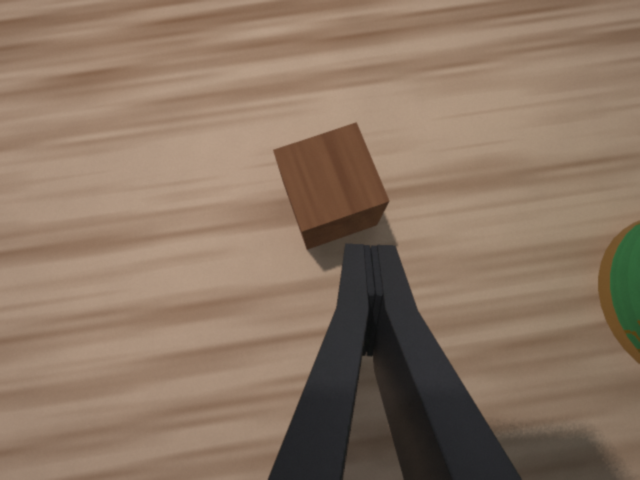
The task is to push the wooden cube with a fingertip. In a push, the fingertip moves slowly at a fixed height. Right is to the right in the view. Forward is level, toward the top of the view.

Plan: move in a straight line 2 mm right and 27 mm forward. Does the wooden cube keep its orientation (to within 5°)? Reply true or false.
false

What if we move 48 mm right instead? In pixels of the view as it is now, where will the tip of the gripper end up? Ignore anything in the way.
[552, 275]

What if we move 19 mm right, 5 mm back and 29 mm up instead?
[490, 284]

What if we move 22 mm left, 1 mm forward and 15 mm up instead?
[274, 265]

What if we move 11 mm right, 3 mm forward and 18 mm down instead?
[396, 273]
